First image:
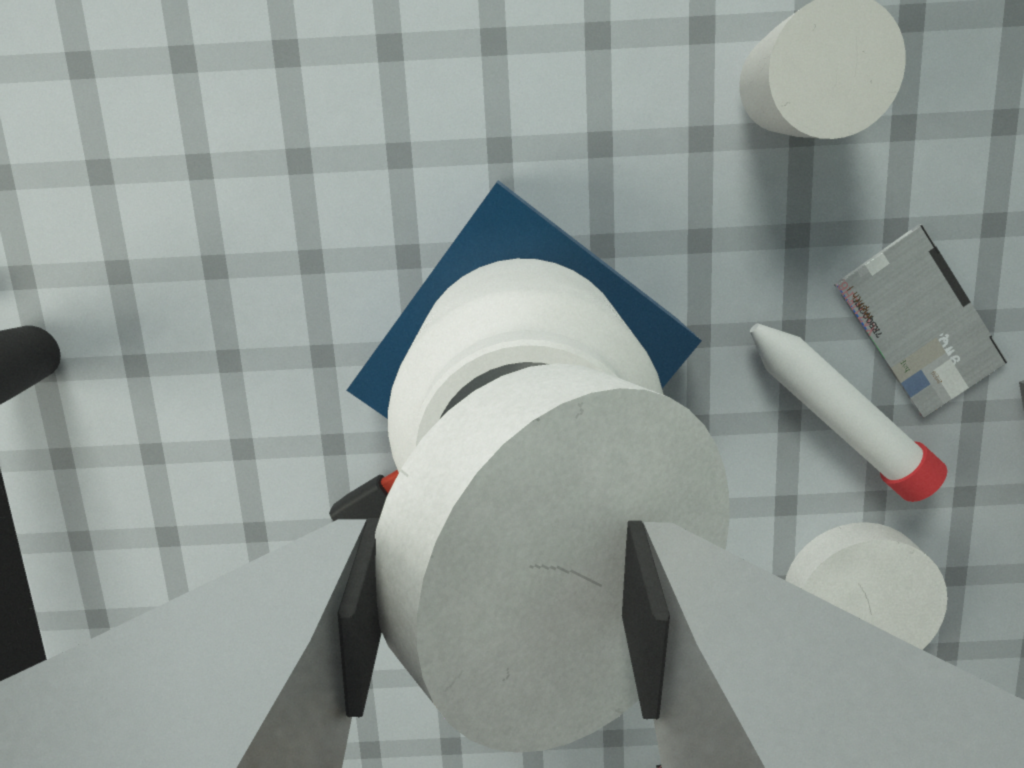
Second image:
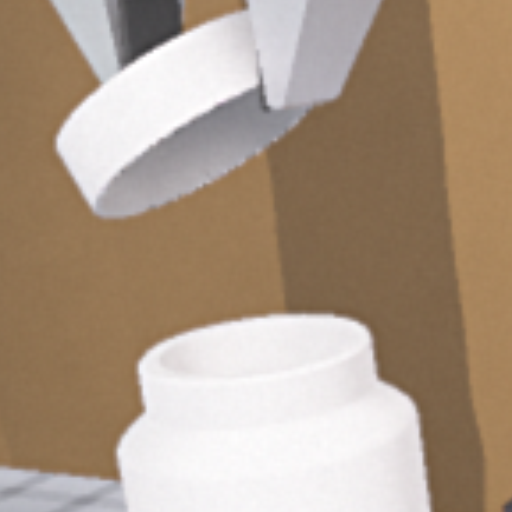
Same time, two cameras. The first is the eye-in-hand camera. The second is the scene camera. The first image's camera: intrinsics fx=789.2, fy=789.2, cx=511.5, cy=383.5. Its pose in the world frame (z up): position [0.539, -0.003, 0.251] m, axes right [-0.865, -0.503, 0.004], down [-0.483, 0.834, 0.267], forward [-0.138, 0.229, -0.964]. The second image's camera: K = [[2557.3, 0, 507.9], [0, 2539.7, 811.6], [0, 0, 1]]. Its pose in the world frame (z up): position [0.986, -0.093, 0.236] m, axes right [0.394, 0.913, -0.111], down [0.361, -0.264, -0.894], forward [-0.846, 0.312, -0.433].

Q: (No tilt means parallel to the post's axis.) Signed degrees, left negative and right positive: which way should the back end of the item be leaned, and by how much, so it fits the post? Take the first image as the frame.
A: -32.1°

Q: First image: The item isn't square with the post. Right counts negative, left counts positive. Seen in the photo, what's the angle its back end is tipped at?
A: -32.1°
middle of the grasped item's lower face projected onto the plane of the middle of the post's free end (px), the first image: [527, 440]

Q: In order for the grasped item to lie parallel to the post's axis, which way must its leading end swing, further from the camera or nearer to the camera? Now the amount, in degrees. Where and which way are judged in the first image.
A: further, 4.4°
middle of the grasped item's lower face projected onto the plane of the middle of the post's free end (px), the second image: [244, 351]

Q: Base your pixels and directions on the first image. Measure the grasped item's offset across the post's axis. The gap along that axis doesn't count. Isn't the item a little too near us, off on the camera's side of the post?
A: Yes

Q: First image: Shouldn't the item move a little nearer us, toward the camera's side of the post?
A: No
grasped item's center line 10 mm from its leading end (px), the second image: [184, 100]
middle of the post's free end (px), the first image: [529, 456]
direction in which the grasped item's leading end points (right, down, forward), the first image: [-0.54, -0.25, 0.80]
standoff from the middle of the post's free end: 40.0 mm
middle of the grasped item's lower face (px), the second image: [211, 146]
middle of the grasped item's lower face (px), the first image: [533, 533]
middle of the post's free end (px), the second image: [253, 346]
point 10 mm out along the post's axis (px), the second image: [245, 296]
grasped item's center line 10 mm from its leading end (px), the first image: [575, 563]

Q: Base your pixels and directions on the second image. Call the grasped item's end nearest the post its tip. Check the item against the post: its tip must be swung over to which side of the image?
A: Left

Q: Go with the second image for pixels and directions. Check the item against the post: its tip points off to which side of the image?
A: Right
